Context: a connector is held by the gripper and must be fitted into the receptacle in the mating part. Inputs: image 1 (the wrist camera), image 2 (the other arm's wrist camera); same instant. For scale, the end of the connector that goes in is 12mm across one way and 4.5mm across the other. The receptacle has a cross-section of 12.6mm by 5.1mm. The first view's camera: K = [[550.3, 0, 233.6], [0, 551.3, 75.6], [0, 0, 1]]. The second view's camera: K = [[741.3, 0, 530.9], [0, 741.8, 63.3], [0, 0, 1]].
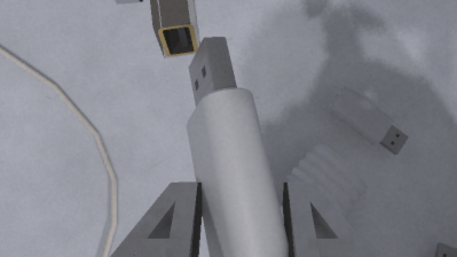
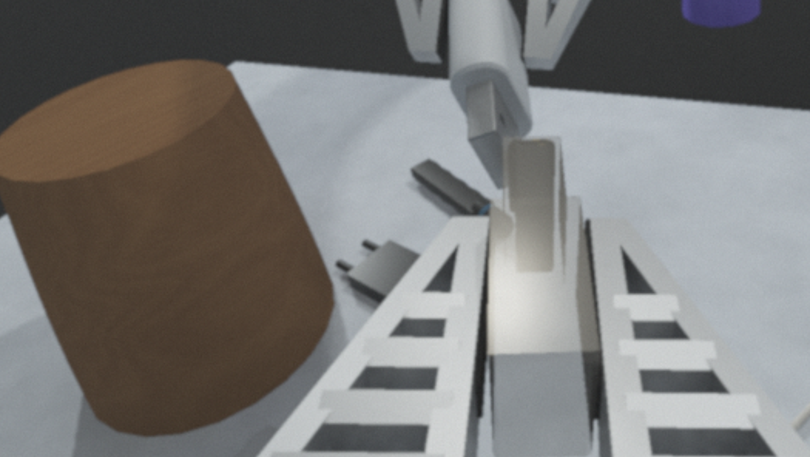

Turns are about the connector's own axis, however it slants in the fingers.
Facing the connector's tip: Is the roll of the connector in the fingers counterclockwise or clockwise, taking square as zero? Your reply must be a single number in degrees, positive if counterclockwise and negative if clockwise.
19
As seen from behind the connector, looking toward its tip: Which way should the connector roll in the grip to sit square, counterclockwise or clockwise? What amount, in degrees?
counterclockwise, 19°
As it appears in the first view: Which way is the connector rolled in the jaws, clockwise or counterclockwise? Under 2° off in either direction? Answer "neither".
clockwise
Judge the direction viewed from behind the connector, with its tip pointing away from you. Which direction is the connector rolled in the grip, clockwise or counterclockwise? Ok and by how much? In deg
clockwise, 19°
